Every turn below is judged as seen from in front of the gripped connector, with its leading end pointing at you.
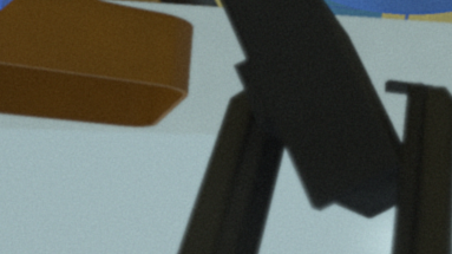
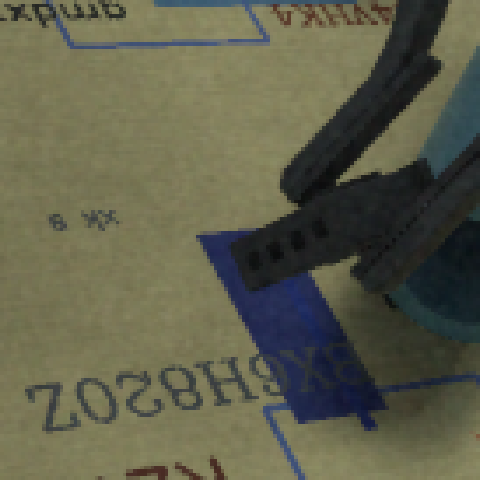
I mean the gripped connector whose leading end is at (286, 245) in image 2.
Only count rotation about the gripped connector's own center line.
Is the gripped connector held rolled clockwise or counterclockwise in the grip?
Clockwise

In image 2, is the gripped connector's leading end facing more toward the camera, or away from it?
Toward

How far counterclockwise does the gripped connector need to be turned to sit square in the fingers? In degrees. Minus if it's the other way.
27
